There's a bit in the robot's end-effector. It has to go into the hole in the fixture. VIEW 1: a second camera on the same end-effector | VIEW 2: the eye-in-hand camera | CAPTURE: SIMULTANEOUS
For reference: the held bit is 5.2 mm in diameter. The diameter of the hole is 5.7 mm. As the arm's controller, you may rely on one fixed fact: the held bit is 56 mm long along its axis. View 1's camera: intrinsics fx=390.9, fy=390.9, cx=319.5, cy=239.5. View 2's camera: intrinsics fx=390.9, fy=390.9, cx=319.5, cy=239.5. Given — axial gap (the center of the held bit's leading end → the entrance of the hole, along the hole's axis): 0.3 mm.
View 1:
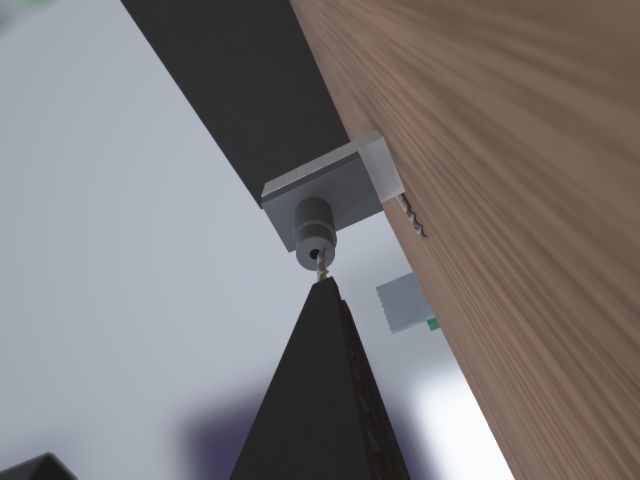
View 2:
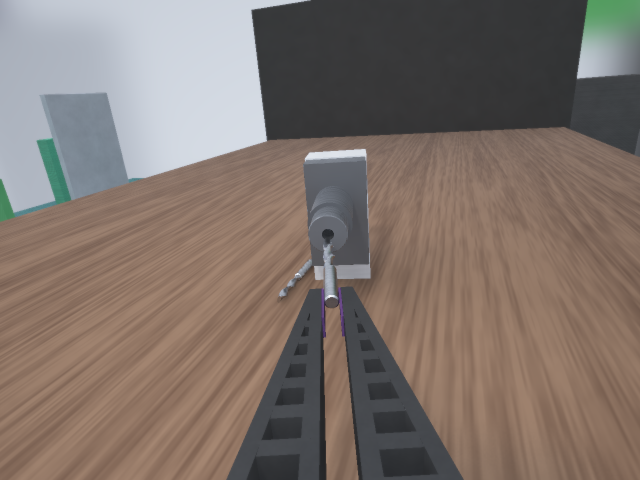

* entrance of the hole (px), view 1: [315, 254]
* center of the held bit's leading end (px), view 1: [322, 251]
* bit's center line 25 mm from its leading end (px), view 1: [322, 274]
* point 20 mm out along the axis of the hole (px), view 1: [316, 275]
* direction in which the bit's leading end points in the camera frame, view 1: [0.00, -0.35, 0.94]
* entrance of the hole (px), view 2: [327, 234]
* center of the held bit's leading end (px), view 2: [328, 242]
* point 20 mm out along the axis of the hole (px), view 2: [324, 250]
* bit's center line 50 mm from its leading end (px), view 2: [331, 293]
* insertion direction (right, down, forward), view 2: [0.09, -0.35, 0.93]
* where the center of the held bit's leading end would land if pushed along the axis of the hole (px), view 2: [328, 241]
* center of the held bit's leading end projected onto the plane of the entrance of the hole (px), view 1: [322, 251]

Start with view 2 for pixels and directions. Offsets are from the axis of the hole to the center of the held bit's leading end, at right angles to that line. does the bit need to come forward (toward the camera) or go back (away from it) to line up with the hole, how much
forward, 4 mm

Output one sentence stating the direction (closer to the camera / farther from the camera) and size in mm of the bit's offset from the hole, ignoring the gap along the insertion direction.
The bit is 4 mm farther from the camera.

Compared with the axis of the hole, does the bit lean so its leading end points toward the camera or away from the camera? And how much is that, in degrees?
away, 1°

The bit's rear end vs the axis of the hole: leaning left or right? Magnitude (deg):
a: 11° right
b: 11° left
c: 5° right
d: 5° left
c

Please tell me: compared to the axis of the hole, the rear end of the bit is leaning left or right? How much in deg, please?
right, 5°

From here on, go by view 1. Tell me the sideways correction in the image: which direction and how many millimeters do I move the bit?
Left, 3 mm
